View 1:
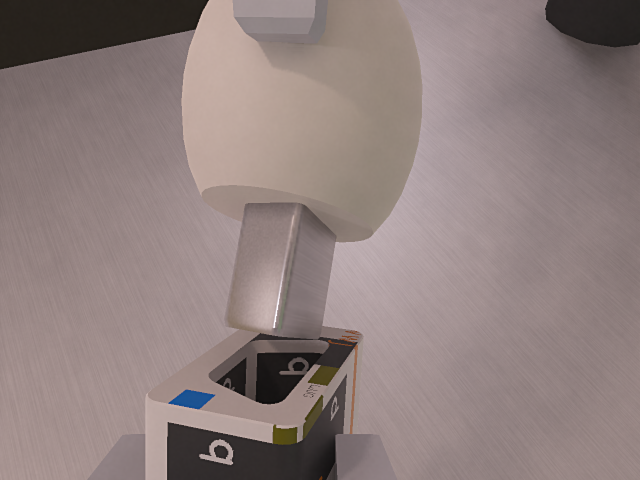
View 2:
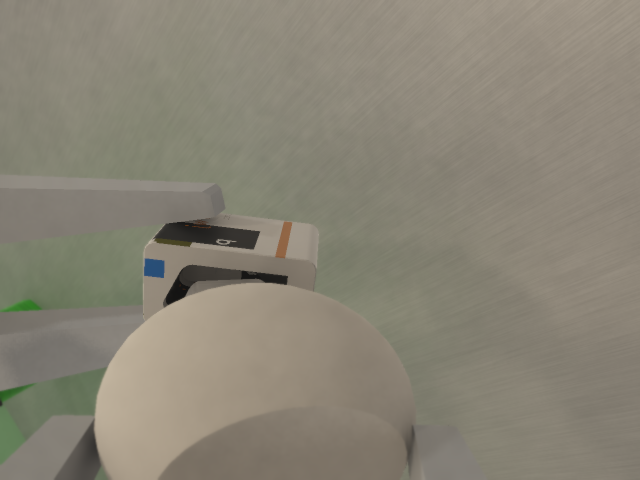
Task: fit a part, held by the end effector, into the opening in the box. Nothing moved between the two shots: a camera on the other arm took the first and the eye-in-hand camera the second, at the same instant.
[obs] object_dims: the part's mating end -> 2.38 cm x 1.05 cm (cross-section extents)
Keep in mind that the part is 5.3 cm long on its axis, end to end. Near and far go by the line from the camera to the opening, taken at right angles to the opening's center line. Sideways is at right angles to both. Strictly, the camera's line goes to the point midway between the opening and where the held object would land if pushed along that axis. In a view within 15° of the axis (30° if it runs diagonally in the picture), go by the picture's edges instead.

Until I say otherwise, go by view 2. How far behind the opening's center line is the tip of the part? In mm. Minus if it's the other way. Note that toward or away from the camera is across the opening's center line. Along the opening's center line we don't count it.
-1.2
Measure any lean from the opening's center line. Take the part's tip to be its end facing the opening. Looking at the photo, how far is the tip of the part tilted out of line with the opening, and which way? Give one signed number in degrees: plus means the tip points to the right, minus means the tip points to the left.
-18°
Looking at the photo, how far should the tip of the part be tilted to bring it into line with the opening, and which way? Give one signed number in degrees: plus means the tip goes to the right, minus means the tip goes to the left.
18°
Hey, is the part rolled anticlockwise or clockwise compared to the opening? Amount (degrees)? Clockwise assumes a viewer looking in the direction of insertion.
anticlockwise, 1°
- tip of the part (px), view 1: (271, 333)
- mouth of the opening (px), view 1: (269, 362)
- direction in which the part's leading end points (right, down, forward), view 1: [-0.16, 0.98, -0.15]
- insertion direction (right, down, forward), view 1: [-0.05, 0.99, 0.16]
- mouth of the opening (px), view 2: (220, 293)
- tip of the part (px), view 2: (227, 300)
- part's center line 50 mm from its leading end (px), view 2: (281, 465)
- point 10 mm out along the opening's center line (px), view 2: (211, 314)
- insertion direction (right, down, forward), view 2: [0.02, -0.34, 0.94]
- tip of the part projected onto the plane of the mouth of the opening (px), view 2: (230, 292)
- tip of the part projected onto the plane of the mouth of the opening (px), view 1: (270, 357)
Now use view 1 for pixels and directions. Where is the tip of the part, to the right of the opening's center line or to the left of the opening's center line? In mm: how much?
right, 0.1 mm
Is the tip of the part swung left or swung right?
It's swung left.
